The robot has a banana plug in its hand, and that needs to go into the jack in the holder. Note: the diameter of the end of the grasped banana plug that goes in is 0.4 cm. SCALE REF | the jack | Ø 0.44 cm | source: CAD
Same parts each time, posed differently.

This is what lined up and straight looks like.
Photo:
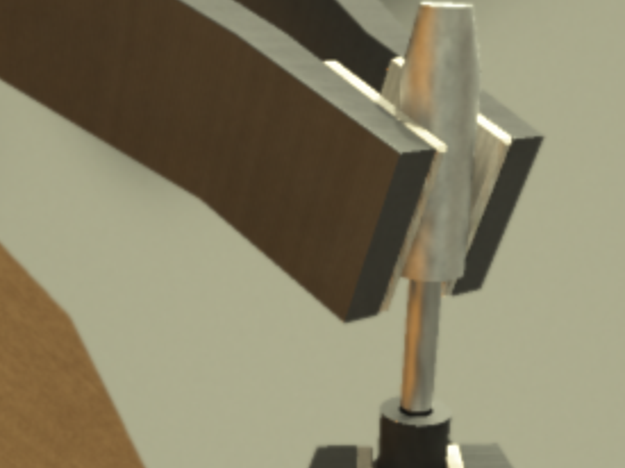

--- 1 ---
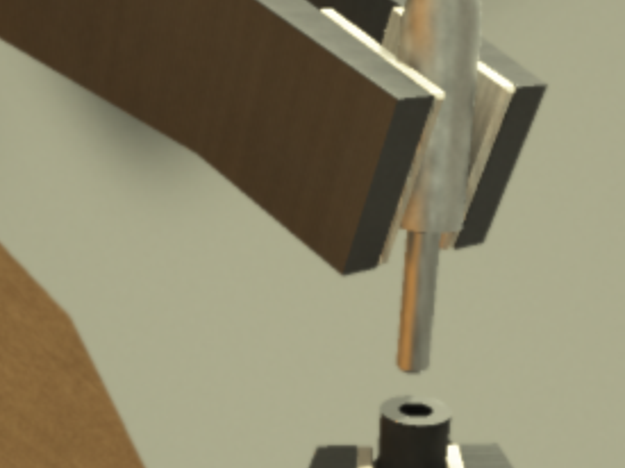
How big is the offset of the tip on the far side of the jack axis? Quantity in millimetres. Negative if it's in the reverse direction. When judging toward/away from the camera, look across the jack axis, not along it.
-0.8

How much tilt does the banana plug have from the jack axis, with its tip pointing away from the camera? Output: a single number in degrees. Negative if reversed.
-3

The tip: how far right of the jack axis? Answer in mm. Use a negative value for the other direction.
-0.8

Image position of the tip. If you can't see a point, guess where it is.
(412, 370)

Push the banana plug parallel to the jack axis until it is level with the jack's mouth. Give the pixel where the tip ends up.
(409, 412)

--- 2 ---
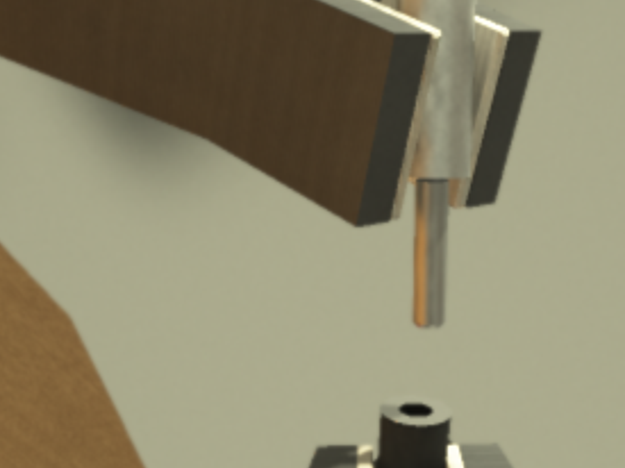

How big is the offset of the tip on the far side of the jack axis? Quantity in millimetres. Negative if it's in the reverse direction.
0.9

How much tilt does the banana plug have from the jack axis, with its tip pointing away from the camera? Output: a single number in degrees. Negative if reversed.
-8

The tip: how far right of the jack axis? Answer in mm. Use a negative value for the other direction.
0.8

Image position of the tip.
(428, 326)

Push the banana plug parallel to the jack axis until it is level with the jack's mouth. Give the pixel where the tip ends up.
(422, 408)

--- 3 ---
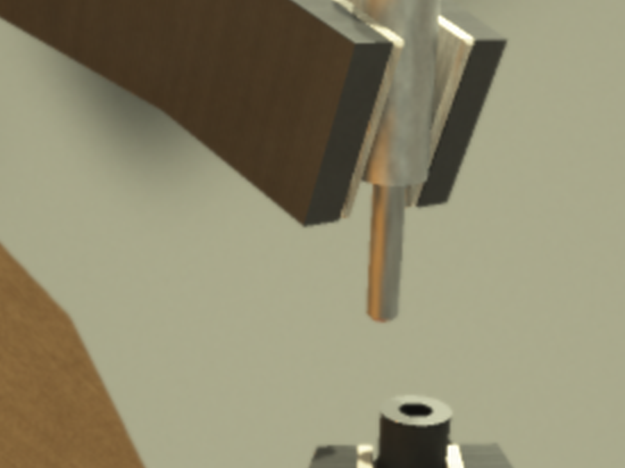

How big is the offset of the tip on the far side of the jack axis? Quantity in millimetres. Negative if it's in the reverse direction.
4.2

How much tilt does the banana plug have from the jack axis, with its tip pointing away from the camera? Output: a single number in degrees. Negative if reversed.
3

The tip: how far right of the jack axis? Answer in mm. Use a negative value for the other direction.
-5.0

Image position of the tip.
(382, 317)

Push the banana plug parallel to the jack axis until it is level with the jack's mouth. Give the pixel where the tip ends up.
(377, 394)

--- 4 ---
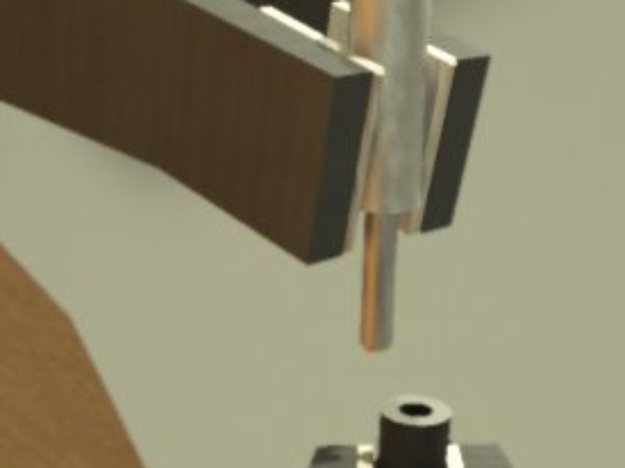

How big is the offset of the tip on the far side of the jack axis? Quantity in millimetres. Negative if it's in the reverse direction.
1.2

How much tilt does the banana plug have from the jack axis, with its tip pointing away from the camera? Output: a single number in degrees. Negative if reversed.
0

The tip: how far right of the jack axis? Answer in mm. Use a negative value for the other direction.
-5.4

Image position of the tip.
(376, 348)

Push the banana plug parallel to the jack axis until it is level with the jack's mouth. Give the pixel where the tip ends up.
(372, 403)

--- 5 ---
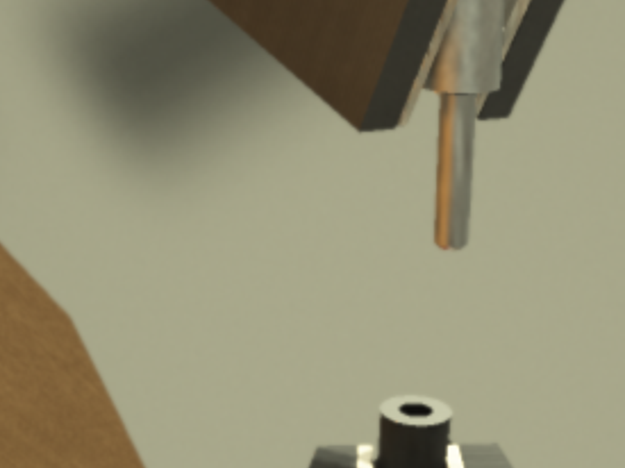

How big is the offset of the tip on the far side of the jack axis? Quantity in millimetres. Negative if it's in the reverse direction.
-2.5

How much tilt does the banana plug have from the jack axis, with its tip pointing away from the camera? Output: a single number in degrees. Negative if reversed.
2

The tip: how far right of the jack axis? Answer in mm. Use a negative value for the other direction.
2.6

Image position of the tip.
(450, 246)

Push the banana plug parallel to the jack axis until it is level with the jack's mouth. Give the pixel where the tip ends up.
(436, 420)

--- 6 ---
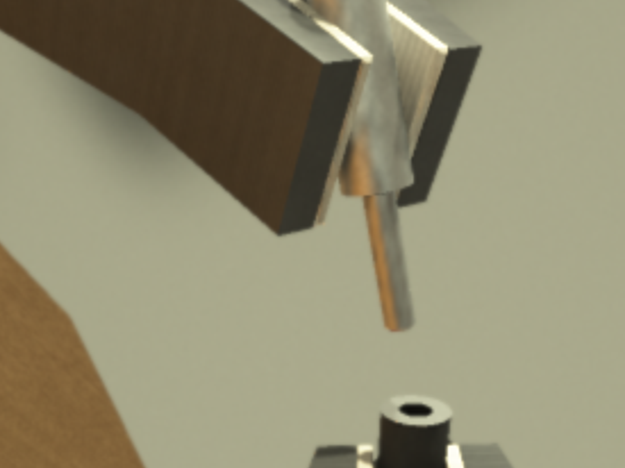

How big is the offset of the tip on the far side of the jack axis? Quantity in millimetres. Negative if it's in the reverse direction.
4.5

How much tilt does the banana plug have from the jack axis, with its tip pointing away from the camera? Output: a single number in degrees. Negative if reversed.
-1

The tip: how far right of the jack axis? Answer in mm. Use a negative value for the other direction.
-2.6

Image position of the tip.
(400, 328)

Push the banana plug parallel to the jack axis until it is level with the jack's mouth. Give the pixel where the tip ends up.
(396, 394)

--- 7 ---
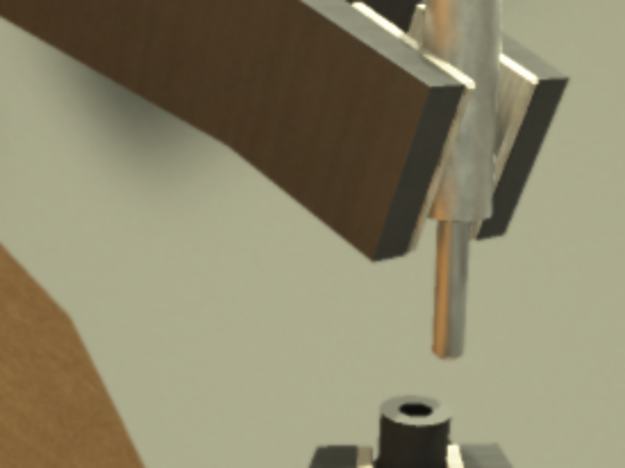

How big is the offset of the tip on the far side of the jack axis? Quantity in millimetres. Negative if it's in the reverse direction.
3.3

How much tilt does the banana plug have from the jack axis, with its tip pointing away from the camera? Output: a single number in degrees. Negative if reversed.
-2

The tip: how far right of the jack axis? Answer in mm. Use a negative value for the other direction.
3.4

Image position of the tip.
(447, 356)

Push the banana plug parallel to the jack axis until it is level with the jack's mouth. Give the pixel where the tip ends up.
(444, 402)
